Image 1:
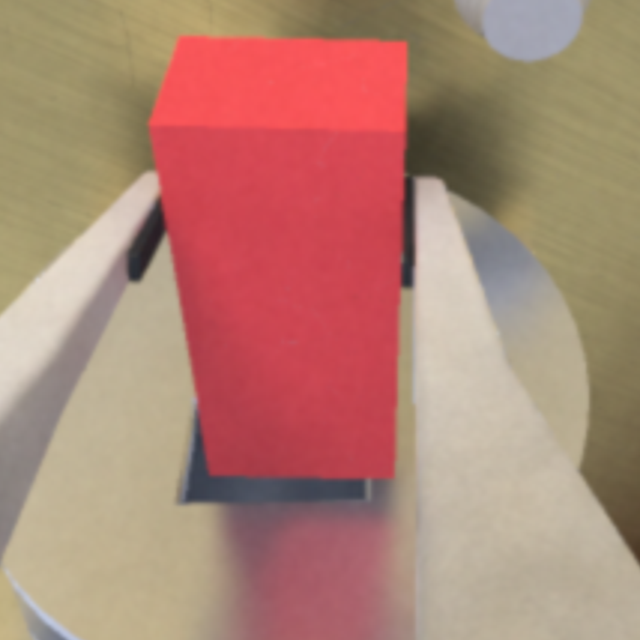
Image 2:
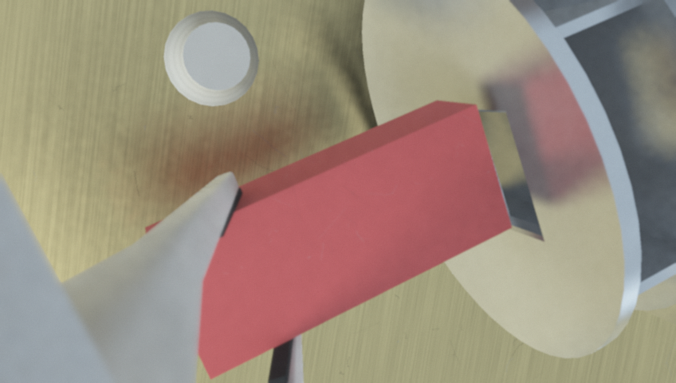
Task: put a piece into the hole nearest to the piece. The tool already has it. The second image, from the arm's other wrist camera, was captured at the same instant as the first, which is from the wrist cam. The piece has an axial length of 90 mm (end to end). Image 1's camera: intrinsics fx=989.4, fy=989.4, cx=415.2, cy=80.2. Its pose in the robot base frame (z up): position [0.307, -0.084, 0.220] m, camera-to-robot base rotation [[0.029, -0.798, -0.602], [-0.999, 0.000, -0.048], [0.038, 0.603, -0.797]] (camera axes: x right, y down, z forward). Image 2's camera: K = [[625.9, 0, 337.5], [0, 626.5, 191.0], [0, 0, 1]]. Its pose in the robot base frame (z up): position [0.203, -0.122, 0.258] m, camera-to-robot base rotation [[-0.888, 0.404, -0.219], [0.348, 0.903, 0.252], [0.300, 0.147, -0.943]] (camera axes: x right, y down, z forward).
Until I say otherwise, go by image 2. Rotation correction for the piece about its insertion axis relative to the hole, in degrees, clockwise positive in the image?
-2

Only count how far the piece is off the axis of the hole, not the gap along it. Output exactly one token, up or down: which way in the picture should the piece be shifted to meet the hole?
down

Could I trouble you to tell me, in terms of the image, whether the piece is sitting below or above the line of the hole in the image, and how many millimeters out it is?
Above, 6 mm

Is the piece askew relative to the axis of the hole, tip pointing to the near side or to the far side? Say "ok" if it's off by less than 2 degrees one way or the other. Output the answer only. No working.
ok

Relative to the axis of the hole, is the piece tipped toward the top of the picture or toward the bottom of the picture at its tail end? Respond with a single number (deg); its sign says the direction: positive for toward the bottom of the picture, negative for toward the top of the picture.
0

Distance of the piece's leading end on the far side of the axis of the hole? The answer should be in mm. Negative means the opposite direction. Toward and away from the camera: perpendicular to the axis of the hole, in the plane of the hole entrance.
-2

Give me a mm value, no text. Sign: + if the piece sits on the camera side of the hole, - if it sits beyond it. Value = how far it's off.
2
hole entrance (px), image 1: x=277, y=446
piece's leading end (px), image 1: x=307, y=427
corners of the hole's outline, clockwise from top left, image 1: x=195, y=400, x=366, y=398, x=366, y=496, x=179, y=500
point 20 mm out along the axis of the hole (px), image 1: x=272, y=389
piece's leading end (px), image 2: x=473, y=162
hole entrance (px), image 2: x=500, y=172
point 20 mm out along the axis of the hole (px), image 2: x=442, y=200
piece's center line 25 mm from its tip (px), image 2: x=397, y=197
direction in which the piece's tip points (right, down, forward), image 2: [0.89, -0.40, 0.22]
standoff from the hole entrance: 7 mm
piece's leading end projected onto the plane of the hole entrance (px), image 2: x=494, y=152
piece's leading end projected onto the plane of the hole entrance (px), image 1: x=308, y=447
